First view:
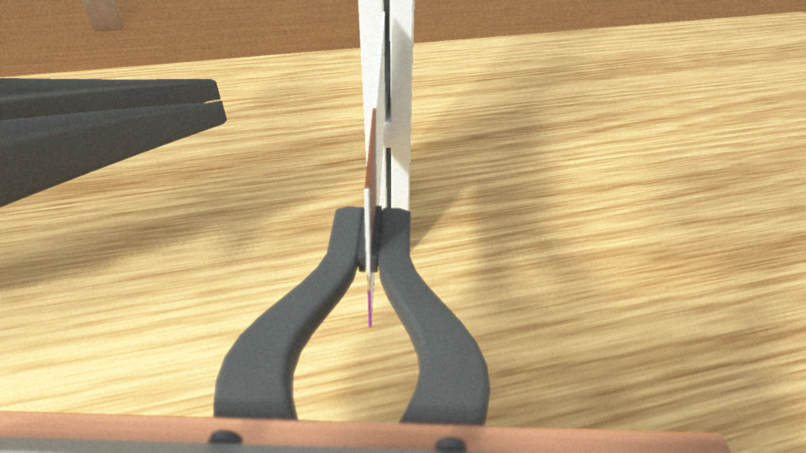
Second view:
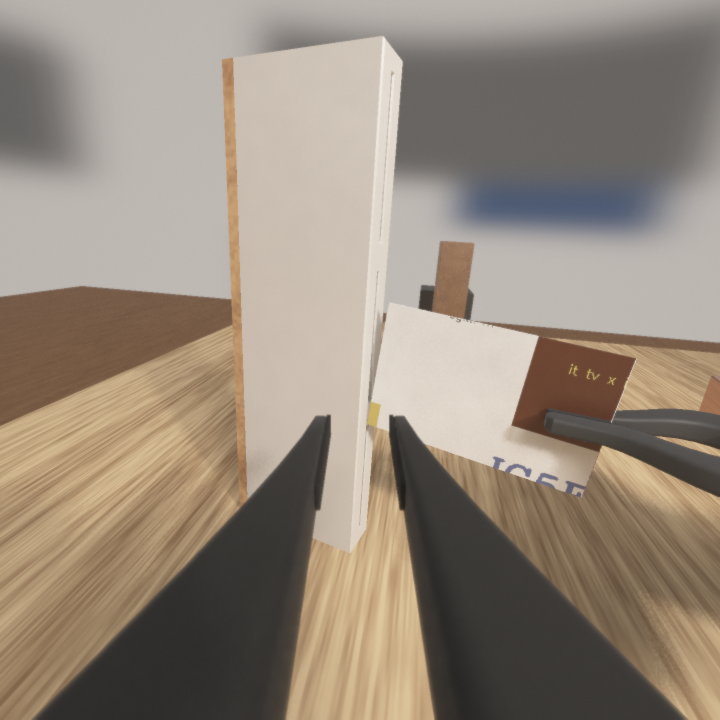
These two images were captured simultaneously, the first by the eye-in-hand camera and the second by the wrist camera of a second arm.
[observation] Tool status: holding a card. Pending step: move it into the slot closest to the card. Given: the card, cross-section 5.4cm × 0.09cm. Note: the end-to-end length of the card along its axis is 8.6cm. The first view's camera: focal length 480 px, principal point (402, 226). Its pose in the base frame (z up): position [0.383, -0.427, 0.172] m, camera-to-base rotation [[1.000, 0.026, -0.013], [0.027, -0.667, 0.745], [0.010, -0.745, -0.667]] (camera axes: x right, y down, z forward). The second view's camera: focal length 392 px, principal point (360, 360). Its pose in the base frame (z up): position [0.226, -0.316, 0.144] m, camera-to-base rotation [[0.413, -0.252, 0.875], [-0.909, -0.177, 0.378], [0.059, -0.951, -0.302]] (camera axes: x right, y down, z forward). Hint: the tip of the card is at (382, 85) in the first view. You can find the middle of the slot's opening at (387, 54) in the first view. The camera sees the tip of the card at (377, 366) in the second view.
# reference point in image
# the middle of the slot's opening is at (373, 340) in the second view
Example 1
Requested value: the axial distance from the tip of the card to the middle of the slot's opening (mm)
3 mm

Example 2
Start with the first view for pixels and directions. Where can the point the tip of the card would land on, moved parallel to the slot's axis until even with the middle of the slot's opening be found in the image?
(383, 81)

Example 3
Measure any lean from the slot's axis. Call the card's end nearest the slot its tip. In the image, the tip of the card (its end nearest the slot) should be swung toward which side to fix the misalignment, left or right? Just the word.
right

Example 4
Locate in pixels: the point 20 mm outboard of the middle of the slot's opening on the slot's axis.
(384, 78)

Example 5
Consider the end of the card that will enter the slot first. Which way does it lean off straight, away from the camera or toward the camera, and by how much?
Toward the camera, 5°

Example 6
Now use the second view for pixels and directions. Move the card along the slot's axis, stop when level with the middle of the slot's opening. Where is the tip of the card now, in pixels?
(370, 364)

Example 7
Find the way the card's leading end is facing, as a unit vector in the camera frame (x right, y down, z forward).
[-0.91, -0.26, 0.33]

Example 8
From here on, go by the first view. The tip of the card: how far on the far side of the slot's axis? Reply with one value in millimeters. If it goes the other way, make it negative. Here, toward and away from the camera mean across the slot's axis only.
10

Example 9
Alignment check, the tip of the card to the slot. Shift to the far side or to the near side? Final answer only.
near side

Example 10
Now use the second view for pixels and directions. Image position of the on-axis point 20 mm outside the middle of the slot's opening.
(420, 348)

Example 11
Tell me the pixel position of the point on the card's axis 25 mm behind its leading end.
(435, 382)

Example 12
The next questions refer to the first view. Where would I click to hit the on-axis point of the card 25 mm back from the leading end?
(379, 125)

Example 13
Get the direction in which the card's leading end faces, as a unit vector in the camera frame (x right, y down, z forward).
[0.01, -0.73, 0.68]

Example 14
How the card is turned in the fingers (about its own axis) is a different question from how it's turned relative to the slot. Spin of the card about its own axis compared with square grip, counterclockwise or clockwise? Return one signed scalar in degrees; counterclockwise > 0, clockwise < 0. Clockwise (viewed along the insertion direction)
-2

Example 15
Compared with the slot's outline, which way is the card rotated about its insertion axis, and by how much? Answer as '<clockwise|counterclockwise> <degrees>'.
clockwise 2

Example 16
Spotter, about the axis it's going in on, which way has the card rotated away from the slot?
Clockwise
